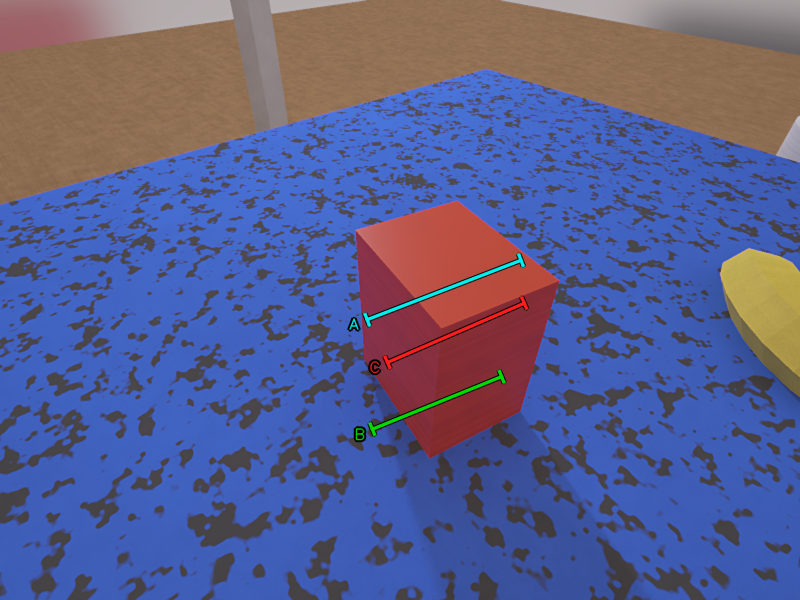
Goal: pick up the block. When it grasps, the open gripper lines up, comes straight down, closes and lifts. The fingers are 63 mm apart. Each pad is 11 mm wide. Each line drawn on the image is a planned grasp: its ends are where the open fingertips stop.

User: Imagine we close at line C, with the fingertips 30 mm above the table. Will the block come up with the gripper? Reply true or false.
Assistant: true
